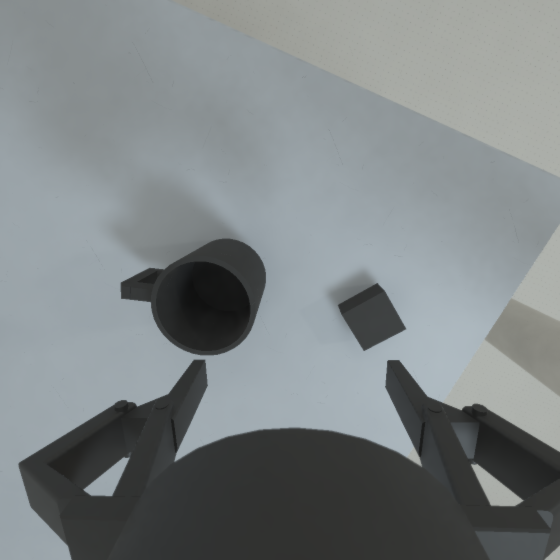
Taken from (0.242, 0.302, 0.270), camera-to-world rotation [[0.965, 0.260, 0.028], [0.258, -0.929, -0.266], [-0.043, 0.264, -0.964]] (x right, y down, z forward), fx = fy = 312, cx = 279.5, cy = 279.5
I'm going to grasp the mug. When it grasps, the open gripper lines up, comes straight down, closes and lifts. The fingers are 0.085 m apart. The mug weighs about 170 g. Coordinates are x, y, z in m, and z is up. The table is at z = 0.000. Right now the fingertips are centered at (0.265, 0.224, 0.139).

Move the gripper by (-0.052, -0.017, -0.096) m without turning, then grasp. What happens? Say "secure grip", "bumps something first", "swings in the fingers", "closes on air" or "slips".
secure grip

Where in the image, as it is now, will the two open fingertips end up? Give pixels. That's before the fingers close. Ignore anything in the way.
(170, 307) and (278, 306)

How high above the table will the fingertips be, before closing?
0.043 m

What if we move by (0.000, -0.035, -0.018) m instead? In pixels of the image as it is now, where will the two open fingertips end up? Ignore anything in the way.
(203, 406) and (354, 408)

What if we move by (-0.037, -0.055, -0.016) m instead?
(133, 423) and (281, 425)

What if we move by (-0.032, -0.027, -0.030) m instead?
(158, 370) and (302, 371)

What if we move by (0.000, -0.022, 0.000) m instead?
(198, 410) and (370, 412)
